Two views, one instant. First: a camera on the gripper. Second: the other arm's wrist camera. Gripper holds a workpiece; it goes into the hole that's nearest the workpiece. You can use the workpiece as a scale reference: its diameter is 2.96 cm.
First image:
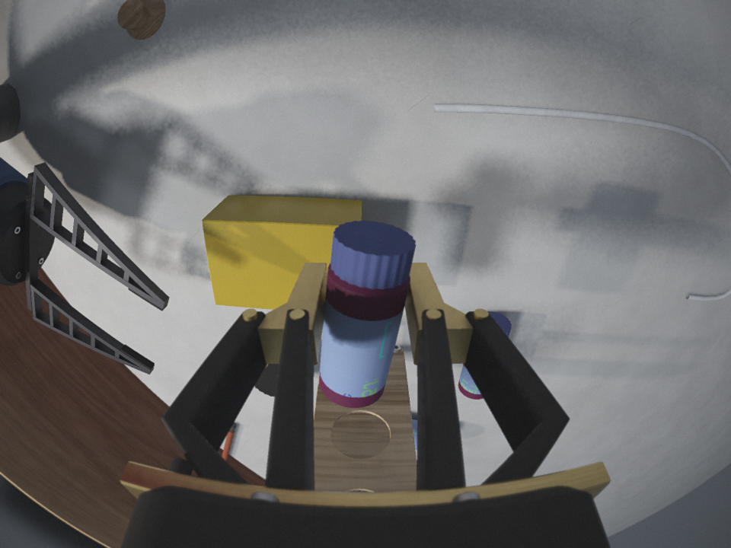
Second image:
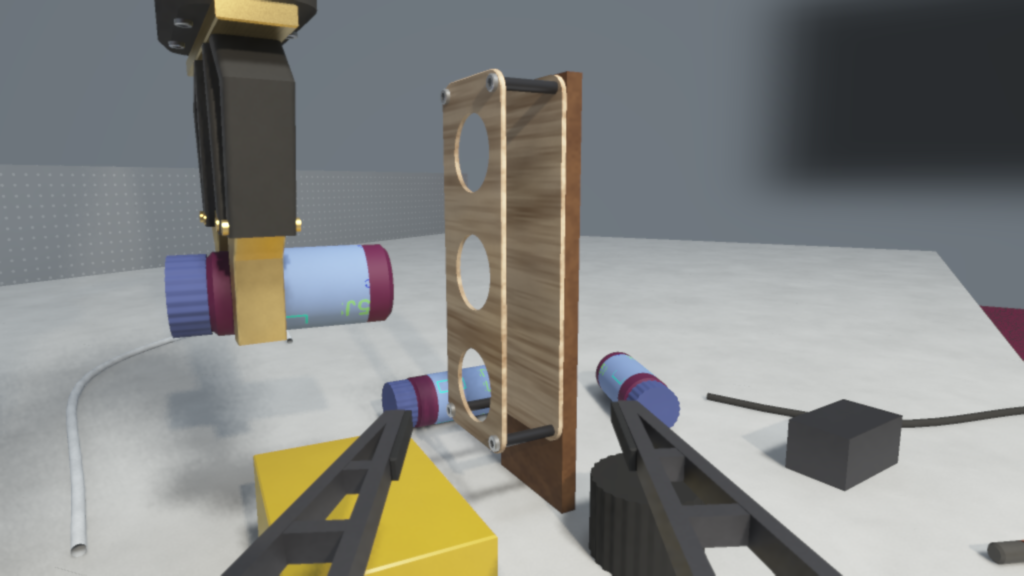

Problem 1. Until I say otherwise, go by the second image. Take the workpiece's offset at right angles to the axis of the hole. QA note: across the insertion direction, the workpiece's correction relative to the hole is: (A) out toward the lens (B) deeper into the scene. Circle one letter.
B
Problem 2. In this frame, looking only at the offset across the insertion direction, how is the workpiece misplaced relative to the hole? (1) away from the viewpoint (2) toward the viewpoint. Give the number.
2
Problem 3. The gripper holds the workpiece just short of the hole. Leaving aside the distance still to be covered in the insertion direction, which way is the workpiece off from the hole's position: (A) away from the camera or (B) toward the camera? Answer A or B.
B
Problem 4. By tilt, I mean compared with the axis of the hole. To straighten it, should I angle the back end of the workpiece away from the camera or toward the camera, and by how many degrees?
Toward the camera, 6 degrees
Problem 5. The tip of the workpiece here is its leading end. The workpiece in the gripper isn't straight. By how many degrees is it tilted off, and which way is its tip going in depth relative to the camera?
6°, tip toward the camera
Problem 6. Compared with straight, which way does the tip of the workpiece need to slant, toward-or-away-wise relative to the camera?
Away from the camera
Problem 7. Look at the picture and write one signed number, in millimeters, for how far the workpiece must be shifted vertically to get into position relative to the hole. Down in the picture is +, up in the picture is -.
-1.1 mm
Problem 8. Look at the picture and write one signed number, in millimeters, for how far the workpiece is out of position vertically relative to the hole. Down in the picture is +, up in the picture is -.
+1.1 mm
